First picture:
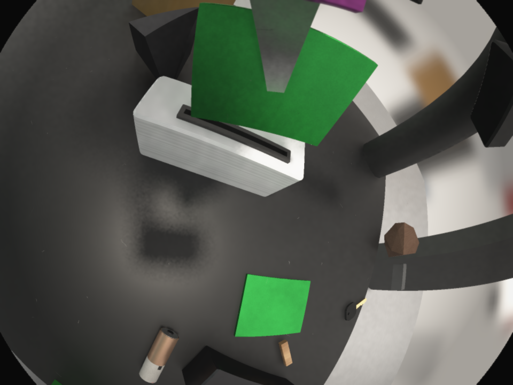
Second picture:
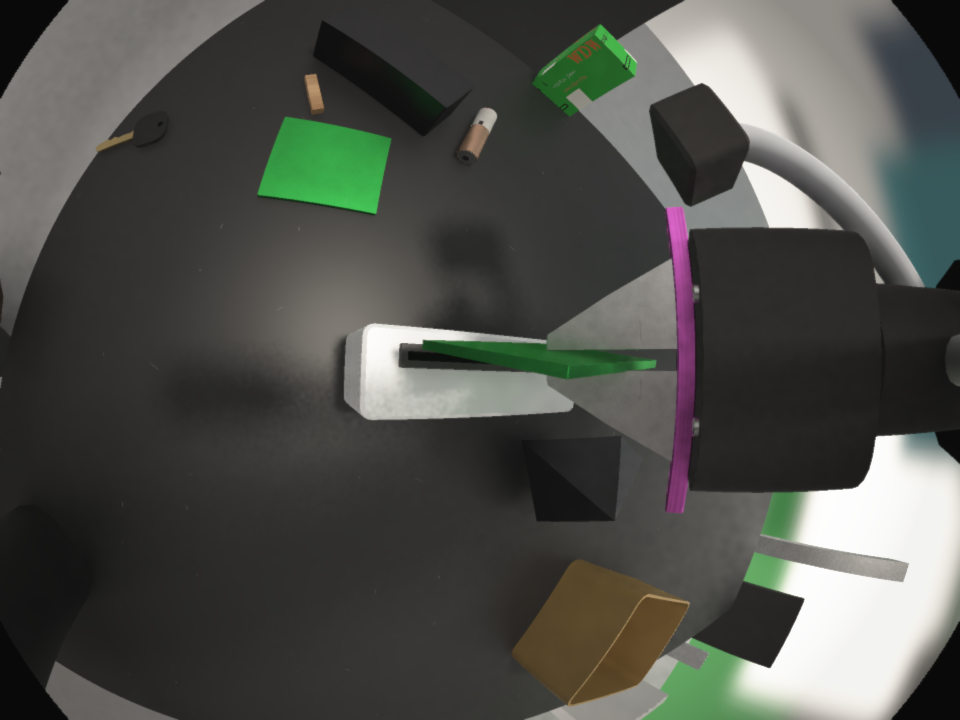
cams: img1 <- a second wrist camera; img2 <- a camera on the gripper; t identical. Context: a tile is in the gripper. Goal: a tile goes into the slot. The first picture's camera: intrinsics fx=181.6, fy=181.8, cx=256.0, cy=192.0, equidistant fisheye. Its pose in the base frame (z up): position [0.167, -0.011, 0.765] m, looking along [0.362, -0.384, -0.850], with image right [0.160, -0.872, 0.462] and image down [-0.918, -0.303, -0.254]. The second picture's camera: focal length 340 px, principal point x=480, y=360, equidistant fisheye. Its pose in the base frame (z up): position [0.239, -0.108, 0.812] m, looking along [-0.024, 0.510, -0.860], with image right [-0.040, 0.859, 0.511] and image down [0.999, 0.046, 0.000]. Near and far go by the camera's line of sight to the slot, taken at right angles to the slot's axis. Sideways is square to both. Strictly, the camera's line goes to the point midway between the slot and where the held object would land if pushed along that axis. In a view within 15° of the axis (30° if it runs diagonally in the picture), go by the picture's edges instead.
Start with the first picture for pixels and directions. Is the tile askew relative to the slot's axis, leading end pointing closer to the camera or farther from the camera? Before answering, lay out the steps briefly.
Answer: Leading end at x=257, y=127
20 mm back along its center line: x=269, y=96
If it were straight, that would be at x=279, y=104
The difference has a component of 1.2 px farther from the camera
At about 1.28 px/mm, that's 1.2 / 1.28 = 0.9 mm
Its rear end leans asin(0.9 / 20) = 3° that way, so its leading end points closer to the camera
=> Closer
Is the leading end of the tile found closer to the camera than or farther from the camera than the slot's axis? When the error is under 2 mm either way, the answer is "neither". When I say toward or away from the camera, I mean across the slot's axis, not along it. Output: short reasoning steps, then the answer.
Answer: The first picture: leading end at x=257, y=127, slot at x=239, y=132
The second picture: leading end at x=493, y=345, slot at x=482, y=359
Let g be the gap along the axis, d the offset away from the first picture's camera, and s the offset to the right in the first picture
s ≈ 6.1 mm
In the first picture it looks 7.5 mm out along the axis: 0.65 g + 0.76 d - 0.03 s = 7.5
In the second picture it looks -5.6 mm across the axis (down is positive): 0.93 d - 0.37 s = -5.6
Solving: g = 16.0 mm, d = -3.6 mm
=> Closer
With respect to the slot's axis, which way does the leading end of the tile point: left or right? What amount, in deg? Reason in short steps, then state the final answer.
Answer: Leading end at x=257, y=127
20 mm back along its center line: x=269, y=96
If it were straight, that would be at x=279, y=104
The difference has a component of 12.3 px left
At about 2.28 px/mm, that's 12.3 / 2.28 = 5.4 mm
Its rear end leans asin(5.4 / 20) = 16° that way, so its leading end points right
=> Right, 16°
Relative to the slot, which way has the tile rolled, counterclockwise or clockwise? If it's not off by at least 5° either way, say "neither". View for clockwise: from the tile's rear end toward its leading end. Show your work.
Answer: Across its leading end, its midline runs from x=191, y=115 to x=316, y=144
Matched to the slot, that would run from x=192, y=113 to x=316, y=146
So it's rolled about 3° counterclockwise
=> neither
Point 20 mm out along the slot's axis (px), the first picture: x=254, y=112
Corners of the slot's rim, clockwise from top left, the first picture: x=185, y=108, x=287, y=152, x=286, y=156, x=183, y=113
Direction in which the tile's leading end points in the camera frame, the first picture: [-0.26, 0.44, 0.86]
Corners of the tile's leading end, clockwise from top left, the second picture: x=422, y=339, x=543, y=343, x=542, y=349, x=421, y=349
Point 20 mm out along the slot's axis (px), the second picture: x=508, y=359
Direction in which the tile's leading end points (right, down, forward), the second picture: [-0.69, -0.14, 0.71]
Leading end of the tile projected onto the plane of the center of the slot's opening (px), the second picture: x=473, y=346
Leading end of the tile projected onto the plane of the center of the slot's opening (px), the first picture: x=244, y=142
